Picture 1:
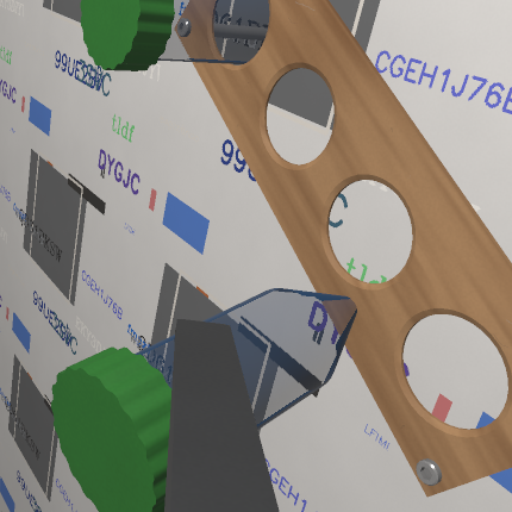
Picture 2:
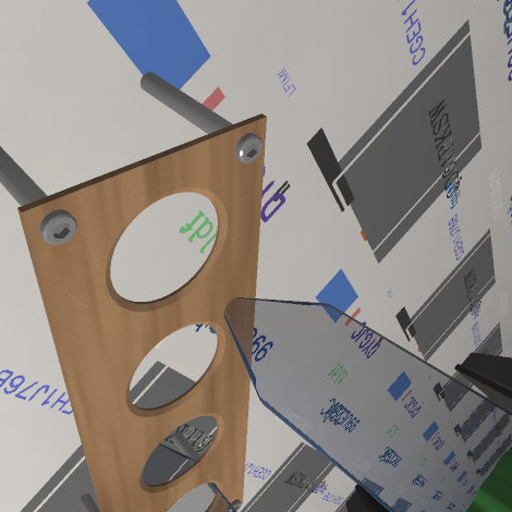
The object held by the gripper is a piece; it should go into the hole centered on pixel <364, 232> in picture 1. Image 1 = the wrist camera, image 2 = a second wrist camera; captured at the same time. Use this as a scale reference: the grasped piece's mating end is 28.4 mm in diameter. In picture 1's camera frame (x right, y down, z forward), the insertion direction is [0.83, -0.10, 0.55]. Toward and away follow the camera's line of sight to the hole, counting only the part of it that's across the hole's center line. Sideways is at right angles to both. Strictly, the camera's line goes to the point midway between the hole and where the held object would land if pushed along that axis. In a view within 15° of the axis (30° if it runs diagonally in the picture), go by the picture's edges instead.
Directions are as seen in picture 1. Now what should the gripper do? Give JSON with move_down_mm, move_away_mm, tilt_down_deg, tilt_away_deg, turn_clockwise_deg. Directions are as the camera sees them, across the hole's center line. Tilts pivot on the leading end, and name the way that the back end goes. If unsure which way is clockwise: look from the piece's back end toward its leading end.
{"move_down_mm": -19.7, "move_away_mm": -10.9, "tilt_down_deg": -10, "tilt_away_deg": 4, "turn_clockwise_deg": 0}
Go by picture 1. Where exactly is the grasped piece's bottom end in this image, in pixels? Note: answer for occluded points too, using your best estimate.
[346, 307]
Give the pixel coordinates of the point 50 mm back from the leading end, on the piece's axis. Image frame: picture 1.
[226, 375]
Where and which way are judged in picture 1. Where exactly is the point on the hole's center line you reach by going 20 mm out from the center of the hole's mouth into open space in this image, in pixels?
[314, 240]
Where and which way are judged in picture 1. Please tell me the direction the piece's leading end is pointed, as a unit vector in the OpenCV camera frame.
[0.75, -0.25, 0.61]
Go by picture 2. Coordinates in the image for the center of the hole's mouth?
[178, 370]
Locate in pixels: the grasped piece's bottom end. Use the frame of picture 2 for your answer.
[234, 309]
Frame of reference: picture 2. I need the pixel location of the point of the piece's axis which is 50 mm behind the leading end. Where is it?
[384, 416]
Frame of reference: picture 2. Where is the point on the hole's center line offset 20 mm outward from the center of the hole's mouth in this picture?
[224, 421]
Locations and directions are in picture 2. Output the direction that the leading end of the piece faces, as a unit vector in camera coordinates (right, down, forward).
[-0.62, -0.37, 0.69]
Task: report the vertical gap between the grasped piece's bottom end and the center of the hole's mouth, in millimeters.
2.3 mm
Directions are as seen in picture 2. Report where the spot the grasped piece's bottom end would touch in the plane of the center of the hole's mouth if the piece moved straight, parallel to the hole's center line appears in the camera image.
[229, 304]
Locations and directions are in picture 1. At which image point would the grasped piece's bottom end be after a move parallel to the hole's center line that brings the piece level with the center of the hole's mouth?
[351, 306]
